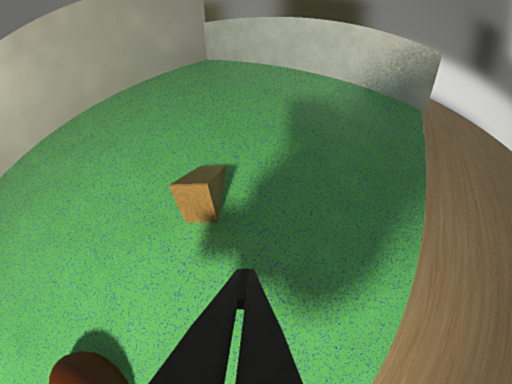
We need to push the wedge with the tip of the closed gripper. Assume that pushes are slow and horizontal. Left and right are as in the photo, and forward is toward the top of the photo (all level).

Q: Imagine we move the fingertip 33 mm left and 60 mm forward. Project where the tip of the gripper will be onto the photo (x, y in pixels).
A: [209, 205]

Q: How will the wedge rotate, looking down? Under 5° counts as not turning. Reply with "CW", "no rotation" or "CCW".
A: no rotation

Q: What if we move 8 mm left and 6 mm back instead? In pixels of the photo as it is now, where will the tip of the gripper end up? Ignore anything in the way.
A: [233, 280]

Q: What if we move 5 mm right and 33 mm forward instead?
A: [253, 231]
